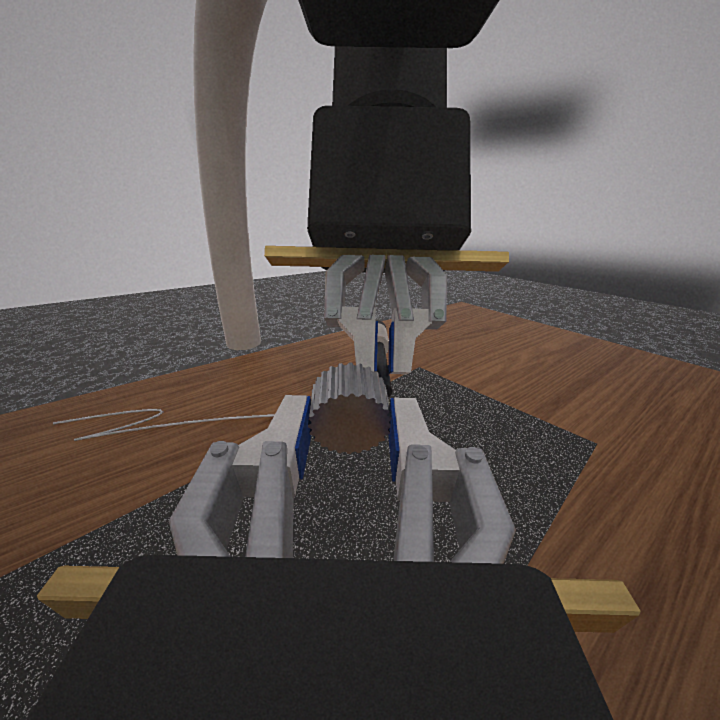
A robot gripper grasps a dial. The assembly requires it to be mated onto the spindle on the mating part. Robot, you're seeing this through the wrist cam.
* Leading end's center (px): (349, 393)
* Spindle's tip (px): (384, 391)
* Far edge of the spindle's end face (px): (384, 398)
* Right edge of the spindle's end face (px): (392, 391)
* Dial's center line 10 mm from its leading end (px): (349, 410)
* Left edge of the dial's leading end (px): (315, 394)
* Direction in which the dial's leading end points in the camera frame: [-0.05, -0.55, 0.83]
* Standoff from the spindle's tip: 9.3 mm
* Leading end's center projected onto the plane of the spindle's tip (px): (350, 382)

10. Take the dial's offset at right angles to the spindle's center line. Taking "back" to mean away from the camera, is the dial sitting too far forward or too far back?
too far forward

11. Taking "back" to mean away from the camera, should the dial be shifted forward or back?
back

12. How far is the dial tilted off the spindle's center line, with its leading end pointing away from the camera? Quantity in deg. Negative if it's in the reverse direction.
-13

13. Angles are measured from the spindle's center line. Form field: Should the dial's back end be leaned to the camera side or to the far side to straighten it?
The back end should be leaned 13° to the camera side.

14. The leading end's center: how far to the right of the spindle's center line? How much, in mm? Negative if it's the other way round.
-14.5
